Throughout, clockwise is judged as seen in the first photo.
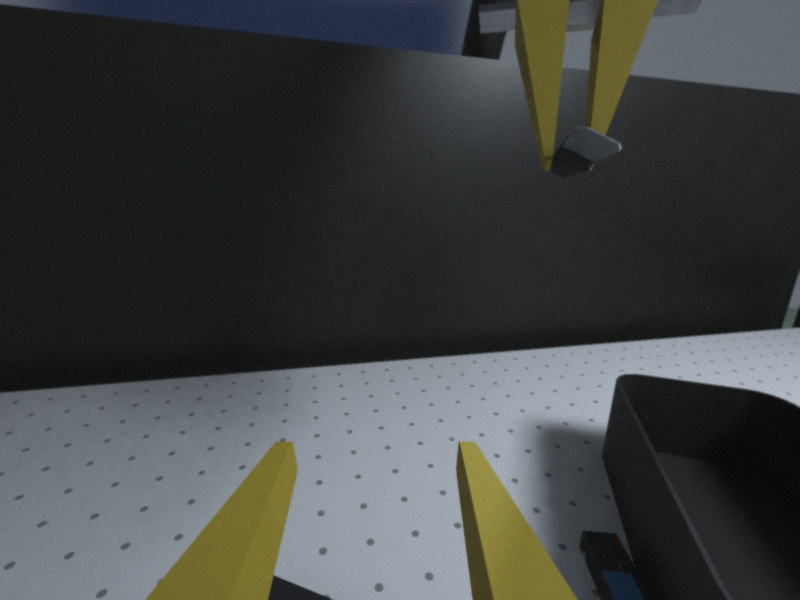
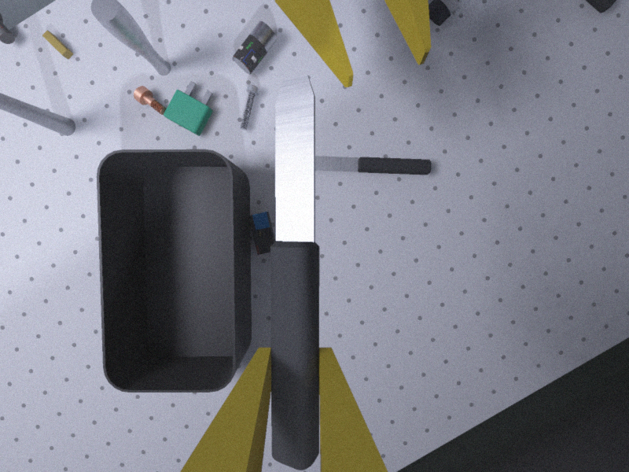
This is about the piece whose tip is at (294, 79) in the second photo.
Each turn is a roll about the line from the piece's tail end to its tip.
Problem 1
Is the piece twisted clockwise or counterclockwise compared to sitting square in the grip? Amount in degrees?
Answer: 26 deg clockwise
